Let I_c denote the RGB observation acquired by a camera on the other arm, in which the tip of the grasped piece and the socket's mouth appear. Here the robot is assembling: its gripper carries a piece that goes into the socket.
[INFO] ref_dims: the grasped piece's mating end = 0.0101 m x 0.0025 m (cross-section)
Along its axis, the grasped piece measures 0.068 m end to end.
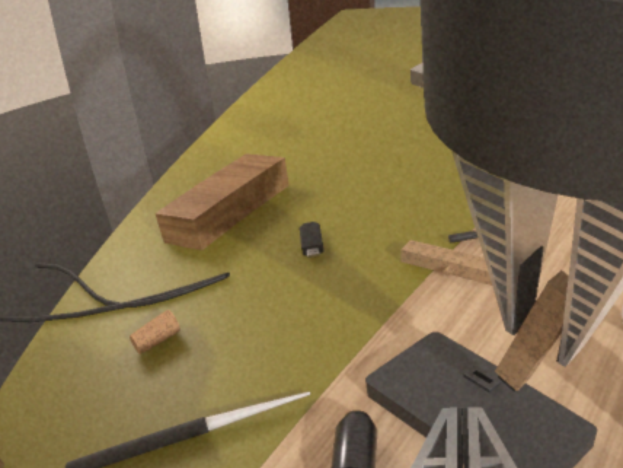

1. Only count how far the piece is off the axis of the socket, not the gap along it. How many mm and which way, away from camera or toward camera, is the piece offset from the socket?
12.3 mm toward the camera.
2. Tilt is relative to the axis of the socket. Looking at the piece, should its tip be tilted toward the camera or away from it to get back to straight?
toward
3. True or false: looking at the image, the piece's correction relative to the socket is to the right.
False
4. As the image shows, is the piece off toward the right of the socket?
Yes
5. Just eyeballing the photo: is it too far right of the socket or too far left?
It's too far right.
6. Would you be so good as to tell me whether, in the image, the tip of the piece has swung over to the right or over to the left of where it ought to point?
It has swung 15° over to the left.
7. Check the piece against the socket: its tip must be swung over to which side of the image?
Right
